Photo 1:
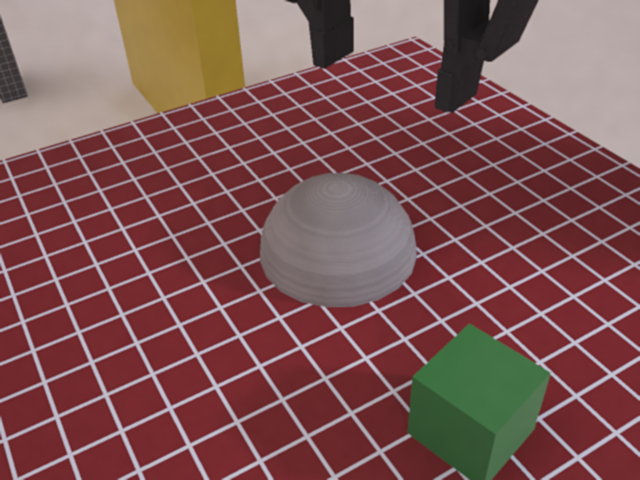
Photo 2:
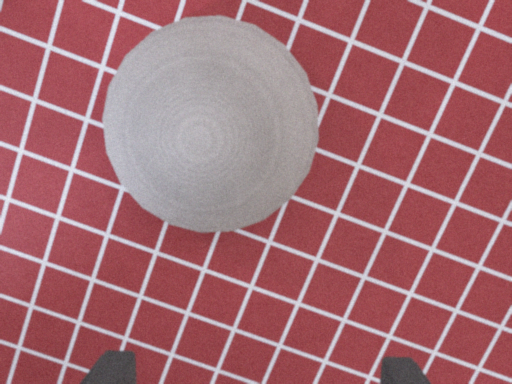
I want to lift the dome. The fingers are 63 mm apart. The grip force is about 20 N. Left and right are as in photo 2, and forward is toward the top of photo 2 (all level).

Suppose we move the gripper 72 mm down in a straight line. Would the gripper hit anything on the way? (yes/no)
yes
